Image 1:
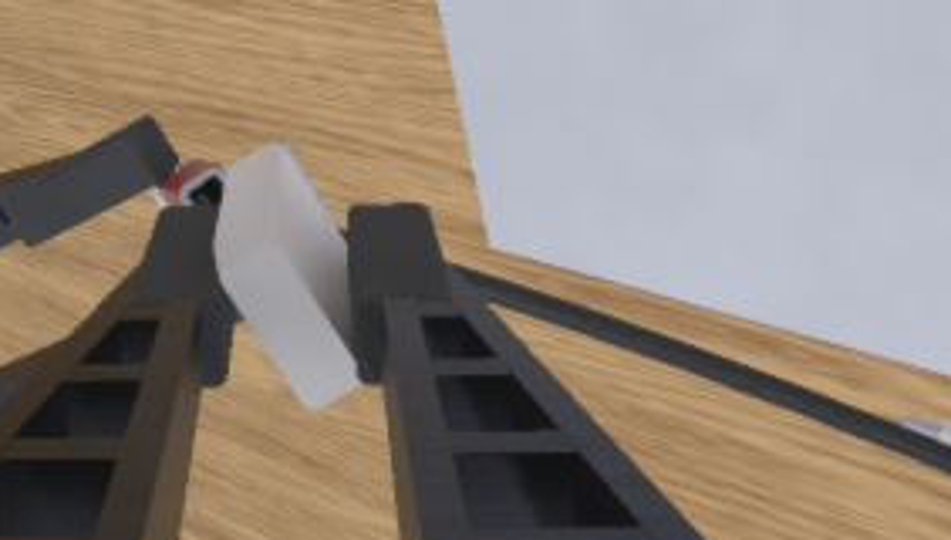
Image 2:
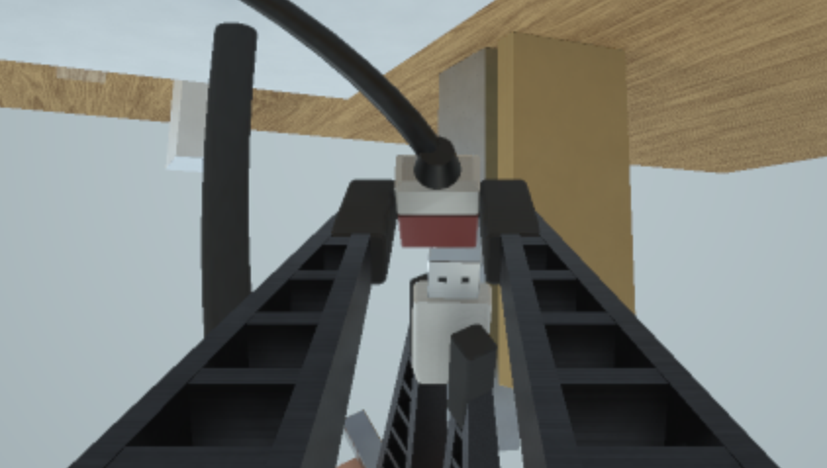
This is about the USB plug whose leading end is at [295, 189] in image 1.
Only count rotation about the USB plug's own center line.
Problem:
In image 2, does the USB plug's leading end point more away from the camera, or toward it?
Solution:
Toward
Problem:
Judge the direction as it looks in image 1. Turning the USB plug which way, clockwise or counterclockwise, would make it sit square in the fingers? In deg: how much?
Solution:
Clockwise, 31 degrees
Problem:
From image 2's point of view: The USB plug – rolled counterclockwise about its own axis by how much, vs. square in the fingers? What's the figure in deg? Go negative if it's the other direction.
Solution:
-31
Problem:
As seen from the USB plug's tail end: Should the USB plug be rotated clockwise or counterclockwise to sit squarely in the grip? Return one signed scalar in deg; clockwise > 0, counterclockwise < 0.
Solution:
31
